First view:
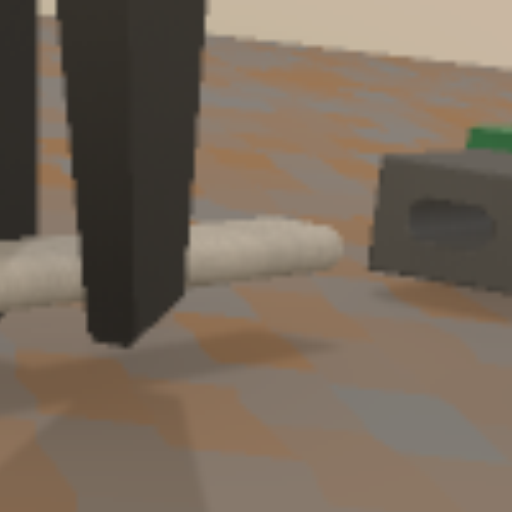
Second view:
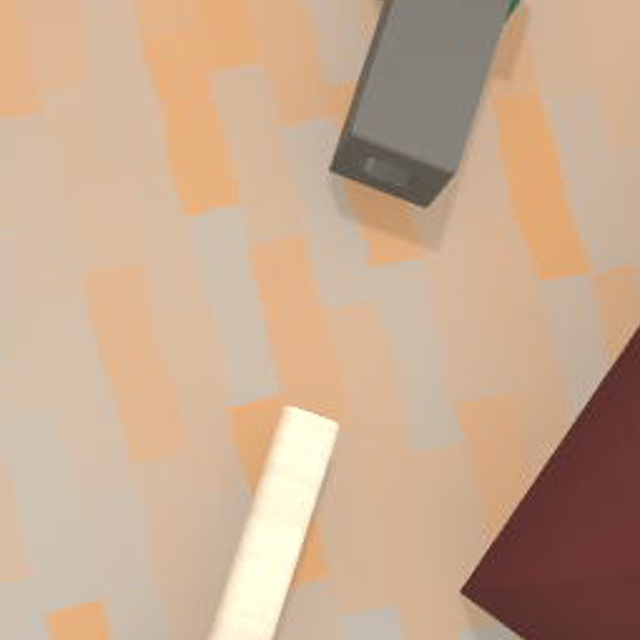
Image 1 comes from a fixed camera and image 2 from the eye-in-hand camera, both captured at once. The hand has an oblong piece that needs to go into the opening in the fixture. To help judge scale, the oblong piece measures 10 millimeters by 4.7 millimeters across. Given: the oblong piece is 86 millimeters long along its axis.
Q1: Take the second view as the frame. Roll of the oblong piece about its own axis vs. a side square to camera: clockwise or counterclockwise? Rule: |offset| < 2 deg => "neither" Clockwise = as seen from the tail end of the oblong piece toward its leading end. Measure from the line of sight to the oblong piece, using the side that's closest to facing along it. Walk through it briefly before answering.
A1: Across its leading end, its midline runs from (283, 407) to (338, 427)
Square to the camera, that would run from (282, 409) to (339, 426)
So it's rolled about 10° clockwise
Final answer: Clockwise
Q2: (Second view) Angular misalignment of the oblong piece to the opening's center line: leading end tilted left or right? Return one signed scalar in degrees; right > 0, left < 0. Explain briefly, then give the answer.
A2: Leading end at (311, 417)
30 mm back along its center line: (256, 587)
If it were straight, that would be at (256, 587)
The difference has a component of 0.3 px right
At about 6.1 px/mm, that's 0.3 / 6.1 = 0.0 mm
Its tail end leans asin(0.0 / 30) = 0° that way
Final answer: 0
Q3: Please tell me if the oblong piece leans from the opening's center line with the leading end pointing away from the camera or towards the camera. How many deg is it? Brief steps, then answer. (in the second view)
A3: If it were straight, the oblong piece would be seen about 74° from end-on
It's seen about 73° from end-on
Its tail end leans 74 - 73 = 1° towards the camera, so its leading end points away from the camera
Final answer: 1 deg away
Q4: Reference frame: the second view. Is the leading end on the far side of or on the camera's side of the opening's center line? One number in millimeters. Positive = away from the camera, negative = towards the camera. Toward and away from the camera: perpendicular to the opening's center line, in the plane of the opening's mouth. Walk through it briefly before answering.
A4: The second view: leading end at (311, 417), opening at (390, 173)
The first view: leading end at (297, 244), opening at (449, 225)
Let g be the gap along the axis, d the offset away from the second view's camera, and s the offset to the right in the second view
s ≈ 0.0 mm
In the second view it looks 38.8 mm out along the axis: 0.87 g + 0.5 d = 38.8
In the first view it looks 0.1 mm across the axis (down is positive): 0.99 d + 0.1 s = 0.1
Solving: g = 44.5 mm, d = 0.1 mm
Final answer: +0.1
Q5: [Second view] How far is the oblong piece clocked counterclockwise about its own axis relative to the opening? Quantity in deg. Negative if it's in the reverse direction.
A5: 0
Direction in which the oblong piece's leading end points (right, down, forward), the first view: [0.47, -0.04, 0.88]
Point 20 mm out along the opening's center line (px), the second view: (355, 281)
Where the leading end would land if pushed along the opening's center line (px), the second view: (389, 173)
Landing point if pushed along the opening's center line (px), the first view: (449, 225)
